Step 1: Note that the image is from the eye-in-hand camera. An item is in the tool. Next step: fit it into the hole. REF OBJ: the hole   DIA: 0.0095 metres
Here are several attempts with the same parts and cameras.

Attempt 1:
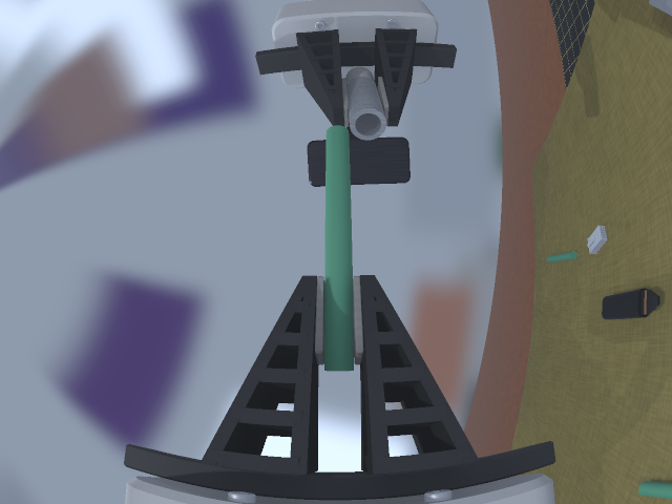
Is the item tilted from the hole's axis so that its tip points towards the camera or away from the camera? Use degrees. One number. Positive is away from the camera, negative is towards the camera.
-19
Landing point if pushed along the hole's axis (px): x=337, y=127

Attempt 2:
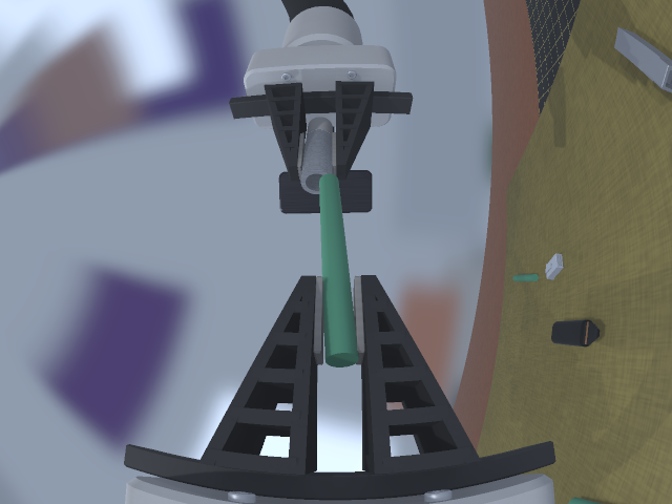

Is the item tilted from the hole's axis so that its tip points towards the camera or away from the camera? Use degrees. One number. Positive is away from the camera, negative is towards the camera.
8
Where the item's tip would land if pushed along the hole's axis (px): x=329, y=177

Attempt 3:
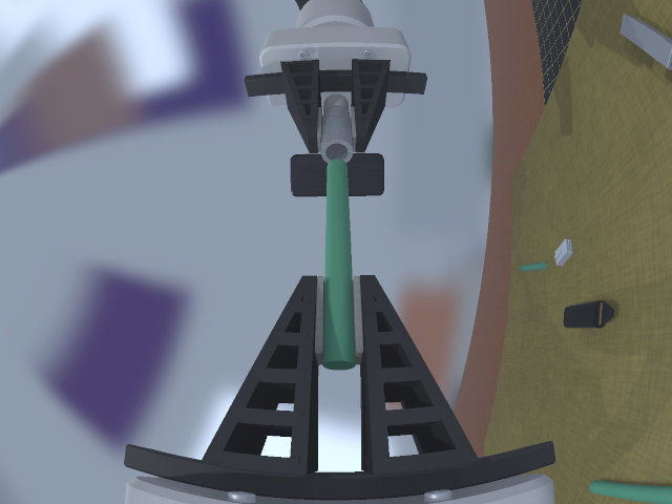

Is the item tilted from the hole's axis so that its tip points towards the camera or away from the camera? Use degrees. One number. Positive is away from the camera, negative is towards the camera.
0
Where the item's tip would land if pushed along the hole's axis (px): x=337, y=152

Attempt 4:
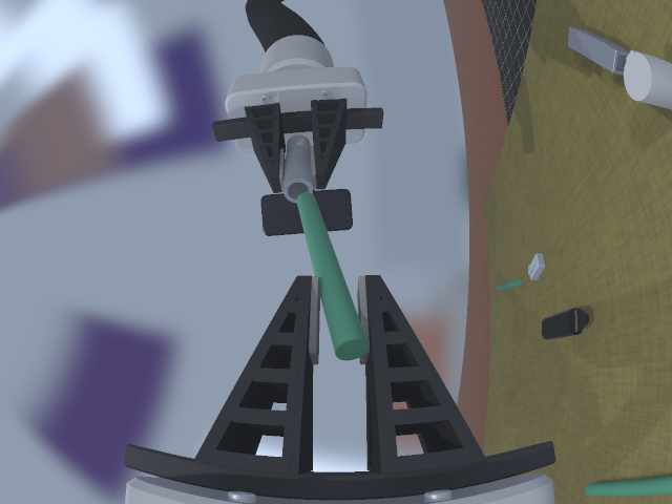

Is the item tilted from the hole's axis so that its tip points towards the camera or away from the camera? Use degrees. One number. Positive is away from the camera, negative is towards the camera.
10
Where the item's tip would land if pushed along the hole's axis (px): x=305, y=188

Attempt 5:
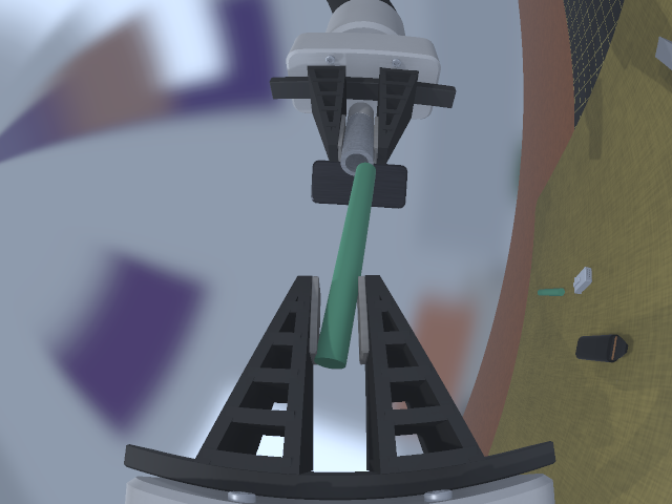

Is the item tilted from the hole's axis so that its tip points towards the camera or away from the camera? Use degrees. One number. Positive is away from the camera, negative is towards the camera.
0
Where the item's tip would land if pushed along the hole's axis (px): x=366, y=163

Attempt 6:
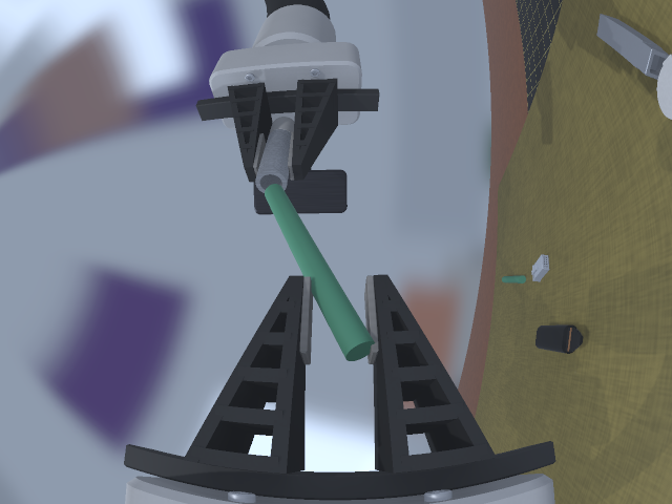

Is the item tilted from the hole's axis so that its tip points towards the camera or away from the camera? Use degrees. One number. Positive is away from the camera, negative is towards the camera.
16
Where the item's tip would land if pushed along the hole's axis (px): x=275, y=184
